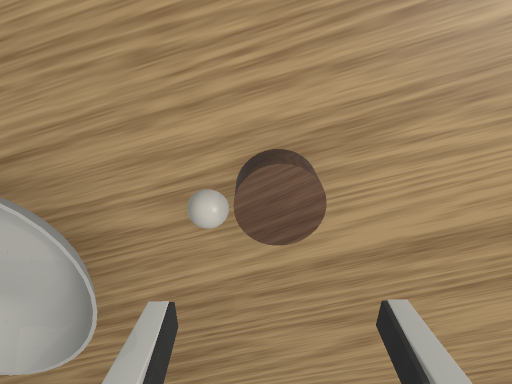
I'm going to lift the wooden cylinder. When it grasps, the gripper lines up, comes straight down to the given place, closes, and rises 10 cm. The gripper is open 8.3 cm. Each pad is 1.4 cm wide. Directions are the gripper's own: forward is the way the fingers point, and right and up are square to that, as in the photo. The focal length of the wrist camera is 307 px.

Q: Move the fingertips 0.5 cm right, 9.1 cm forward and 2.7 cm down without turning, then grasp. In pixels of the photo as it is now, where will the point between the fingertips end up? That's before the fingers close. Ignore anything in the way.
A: (273, 240)

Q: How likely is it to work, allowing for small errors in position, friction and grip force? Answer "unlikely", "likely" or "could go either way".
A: unlikely

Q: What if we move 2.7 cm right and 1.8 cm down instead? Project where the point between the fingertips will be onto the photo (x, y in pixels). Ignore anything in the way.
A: (338, 343)

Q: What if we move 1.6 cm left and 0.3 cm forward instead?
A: (238, 307)

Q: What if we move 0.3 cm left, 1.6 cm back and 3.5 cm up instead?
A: (276, 272)

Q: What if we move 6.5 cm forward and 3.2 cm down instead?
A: (268, 269)

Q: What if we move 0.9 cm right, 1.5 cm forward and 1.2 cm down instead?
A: (293, 306)

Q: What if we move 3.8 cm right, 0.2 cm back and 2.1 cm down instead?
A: (363, 351)

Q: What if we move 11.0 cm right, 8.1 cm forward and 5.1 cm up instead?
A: (459, 137)

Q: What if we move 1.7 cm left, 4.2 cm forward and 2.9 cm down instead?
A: (241, 292)
